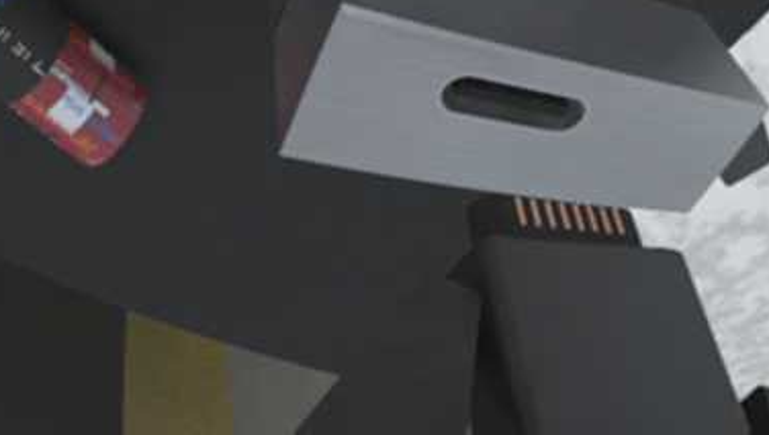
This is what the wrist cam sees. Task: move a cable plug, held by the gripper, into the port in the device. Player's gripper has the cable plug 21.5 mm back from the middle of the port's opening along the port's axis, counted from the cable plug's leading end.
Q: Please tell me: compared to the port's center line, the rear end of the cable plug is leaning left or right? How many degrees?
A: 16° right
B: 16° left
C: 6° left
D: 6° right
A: C
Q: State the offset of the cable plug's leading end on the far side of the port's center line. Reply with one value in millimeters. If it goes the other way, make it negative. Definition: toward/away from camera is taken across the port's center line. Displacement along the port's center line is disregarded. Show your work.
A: Leading end at (552, 214), port at (515, 105)
Gap along the axis ≈ 21.5 mm
Pushed straight in, it lands at (505, 95)
Its miss has a component of 13.3 px towards the camera
Scale that way ≈ 5.19 px/mm
Offset = 13.3 / 5.19 = 2.6 mm
Answer: -2.6
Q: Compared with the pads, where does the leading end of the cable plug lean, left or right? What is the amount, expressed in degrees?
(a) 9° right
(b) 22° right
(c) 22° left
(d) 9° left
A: c
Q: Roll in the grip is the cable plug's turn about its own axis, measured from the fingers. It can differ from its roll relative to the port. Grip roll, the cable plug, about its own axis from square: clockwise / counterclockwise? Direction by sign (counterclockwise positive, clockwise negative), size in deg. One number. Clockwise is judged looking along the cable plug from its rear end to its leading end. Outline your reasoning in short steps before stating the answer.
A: Across its leading end, its midline runs from (469, 204) to (626, 221)
Square in the fingers, that would run from (466, 207) to (629, 218)
So it's rolled about 4° clockwise
Answer: -4
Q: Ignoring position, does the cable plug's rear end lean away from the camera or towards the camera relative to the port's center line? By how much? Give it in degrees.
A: away, 7°
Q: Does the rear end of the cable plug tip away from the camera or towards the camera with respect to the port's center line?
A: away
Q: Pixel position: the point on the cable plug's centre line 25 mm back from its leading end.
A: (610, 414)
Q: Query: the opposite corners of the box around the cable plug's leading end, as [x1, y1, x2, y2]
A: [465, 192, 631, 232]
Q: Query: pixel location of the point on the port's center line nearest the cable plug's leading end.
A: (564, 223)
